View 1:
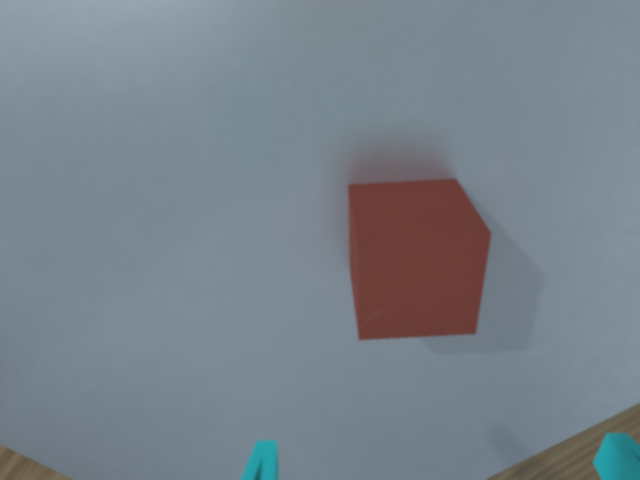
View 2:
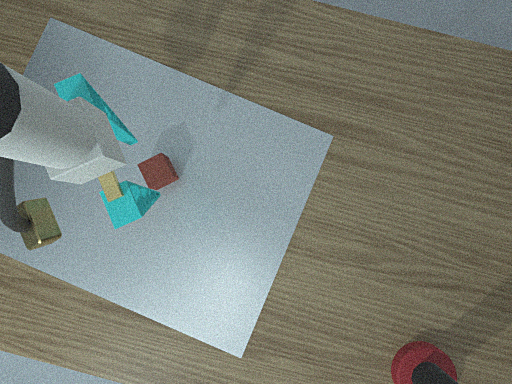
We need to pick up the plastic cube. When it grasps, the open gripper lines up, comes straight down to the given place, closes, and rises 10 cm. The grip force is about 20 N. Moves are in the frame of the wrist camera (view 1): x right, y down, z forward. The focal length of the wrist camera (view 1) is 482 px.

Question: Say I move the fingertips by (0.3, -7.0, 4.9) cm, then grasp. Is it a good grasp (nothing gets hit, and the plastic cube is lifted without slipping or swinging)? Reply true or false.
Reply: false

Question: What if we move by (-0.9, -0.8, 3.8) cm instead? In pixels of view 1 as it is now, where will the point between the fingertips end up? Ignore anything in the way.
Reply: (378, 368)
